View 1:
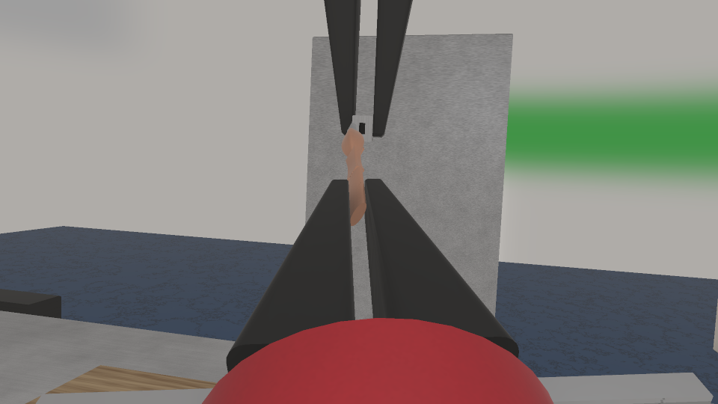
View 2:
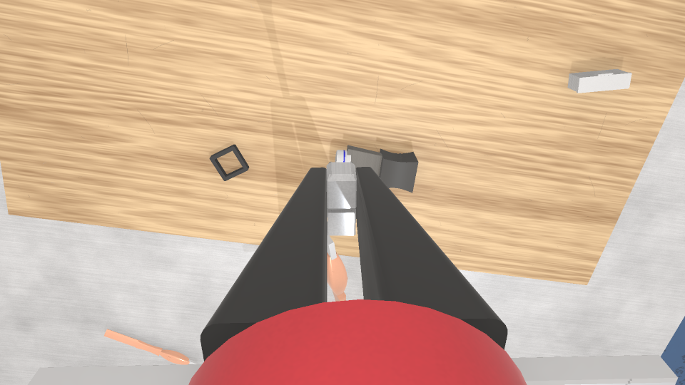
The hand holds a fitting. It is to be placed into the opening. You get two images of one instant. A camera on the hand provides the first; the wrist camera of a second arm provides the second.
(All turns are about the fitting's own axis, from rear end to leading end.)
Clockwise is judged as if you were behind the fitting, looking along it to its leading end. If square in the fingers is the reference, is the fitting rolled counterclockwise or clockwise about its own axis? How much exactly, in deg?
clockwise, 29.3 degrees
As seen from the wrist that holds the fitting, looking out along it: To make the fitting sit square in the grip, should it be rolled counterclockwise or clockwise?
counterclockwise
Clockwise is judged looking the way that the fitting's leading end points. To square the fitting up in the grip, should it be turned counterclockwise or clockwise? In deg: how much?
counterclockwise, 29.3 degrees
